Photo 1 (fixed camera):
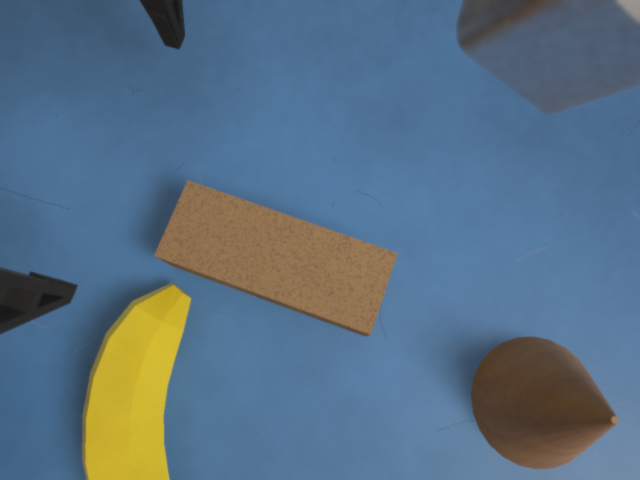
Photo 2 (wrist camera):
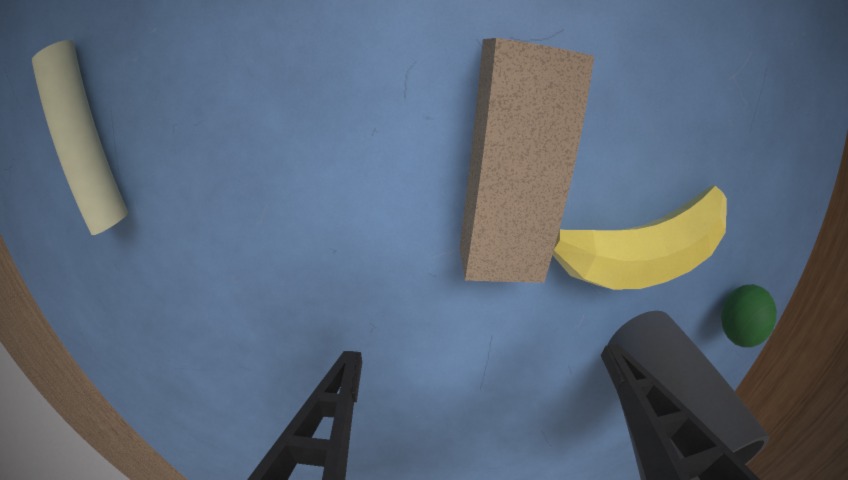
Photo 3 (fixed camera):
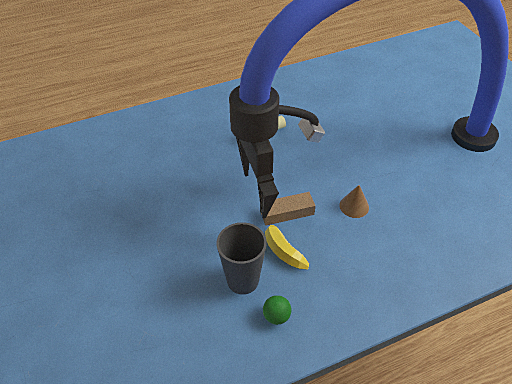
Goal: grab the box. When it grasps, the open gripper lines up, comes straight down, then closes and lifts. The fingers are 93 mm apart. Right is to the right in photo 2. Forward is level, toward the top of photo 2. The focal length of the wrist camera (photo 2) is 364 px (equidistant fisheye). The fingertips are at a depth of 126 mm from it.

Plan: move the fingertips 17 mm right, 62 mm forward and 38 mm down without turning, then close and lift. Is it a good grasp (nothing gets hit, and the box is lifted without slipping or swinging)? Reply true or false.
true

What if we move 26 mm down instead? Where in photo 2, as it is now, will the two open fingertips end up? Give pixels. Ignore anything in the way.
(369, 310) and (582, 309)

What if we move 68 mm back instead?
(378, 444) and (559, 436)

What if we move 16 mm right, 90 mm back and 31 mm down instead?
(413, 417) and (562, 409)

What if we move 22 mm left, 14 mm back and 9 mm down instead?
(315, 362) and (538, 363)

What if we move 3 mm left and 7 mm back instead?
(355, 369) and (589, 363)

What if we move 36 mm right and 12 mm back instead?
(460, 376) and (661, 359)

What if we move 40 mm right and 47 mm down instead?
(461, 279) and (634, 277)
